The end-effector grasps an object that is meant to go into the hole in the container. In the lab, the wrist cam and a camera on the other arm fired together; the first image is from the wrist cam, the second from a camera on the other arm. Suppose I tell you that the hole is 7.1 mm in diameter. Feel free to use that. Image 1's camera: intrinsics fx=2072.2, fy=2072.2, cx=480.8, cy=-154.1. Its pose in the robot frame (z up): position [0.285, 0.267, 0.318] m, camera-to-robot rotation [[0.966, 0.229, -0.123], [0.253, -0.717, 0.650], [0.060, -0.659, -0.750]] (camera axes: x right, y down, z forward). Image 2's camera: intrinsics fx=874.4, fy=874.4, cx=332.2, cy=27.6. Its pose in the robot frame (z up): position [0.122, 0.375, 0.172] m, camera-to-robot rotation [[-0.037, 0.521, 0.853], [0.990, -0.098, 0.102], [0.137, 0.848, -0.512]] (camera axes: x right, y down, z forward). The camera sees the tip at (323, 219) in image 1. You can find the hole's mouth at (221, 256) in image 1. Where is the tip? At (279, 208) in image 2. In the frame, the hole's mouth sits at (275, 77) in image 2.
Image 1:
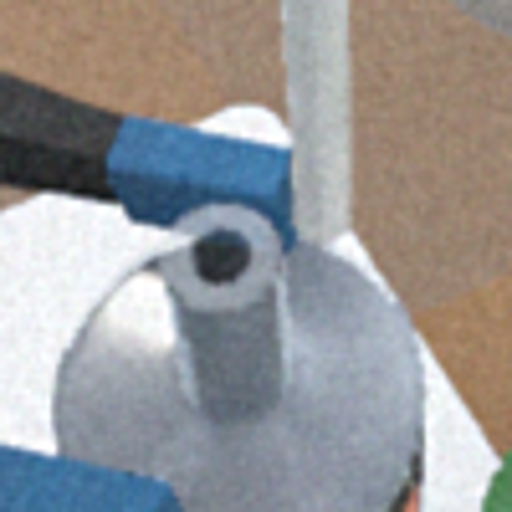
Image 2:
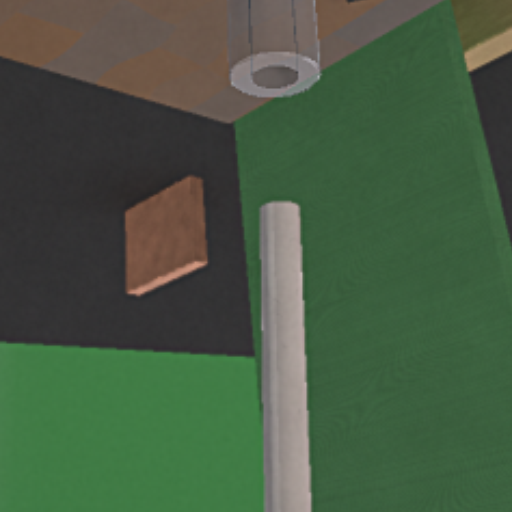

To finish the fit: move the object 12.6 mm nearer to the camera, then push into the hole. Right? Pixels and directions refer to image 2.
Yes. It's already straight, so go ahead.
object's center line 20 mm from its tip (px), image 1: (320, 126)
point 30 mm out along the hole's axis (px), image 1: (202, 120)
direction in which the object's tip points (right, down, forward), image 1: [-0.04, 0.60, 0.80]
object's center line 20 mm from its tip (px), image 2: (283, 344)
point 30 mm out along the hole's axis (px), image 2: (284, 276)
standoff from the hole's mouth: 15.9 mm
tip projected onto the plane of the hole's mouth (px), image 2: (275, 115)
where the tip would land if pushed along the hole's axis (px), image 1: (327, 286)
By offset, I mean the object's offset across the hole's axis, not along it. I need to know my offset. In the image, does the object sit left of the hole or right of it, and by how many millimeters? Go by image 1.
Right of it, 11.5 mm
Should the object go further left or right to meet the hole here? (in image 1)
left
